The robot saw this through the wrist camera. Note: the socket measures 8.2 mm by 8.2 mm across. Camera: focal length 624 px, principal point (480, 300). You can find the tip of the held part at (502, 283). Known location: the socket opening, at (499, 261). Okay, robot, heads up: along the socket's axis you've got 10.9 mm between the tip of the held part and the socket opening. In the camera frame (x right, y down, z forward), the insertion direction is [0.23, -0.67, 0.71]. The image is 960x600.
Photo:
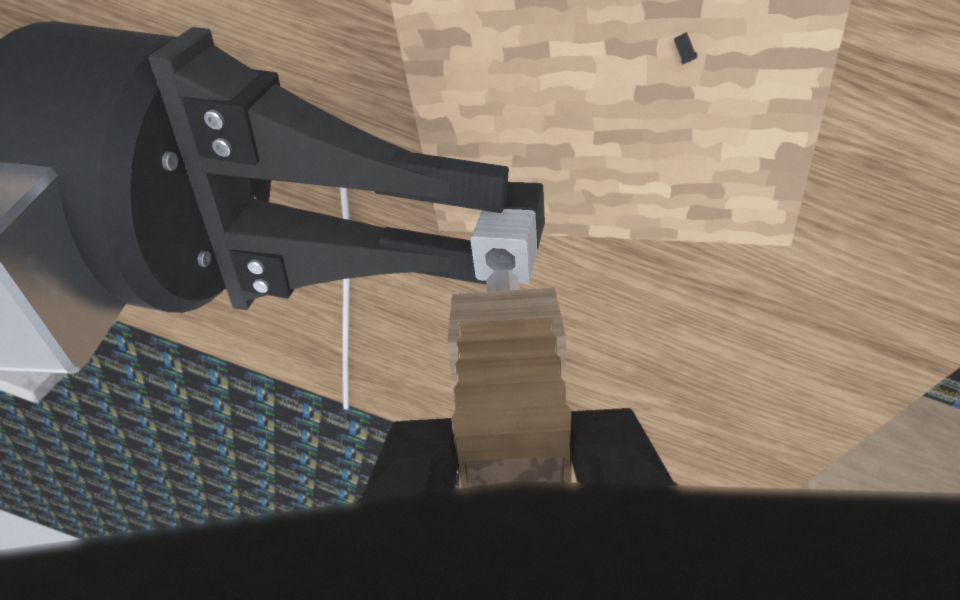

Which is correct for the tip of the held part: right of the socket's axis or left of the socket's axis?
right

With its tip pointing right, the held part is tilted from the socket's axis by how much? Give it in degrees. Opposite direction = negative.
-9

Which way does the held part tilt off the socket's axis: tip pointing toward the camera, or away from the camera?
away

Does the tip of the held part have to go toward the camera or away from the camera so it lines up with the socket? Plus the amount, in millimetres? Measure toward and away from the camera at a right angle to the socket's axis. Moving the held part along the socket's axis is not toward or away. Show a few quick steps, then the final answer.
Tip at (502, 283), socket at (499, 261)
Gap along the axis ≈ 10.9 mm
Pushed straight in, it lands at (511, 256)
Its miss has a component of 8.1 px toward the camera
Scale that way ≈ 2.84 px/mm
Offset = 8.1 / 2.84 = 2.9 mm
Final answer: away, 2.9 mm
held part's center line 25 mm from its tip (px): (505, 333)
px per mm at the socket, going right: 3.7
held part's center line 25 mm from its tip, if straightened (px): (479, 356)
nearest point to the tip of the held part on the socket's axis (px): (491, 288)
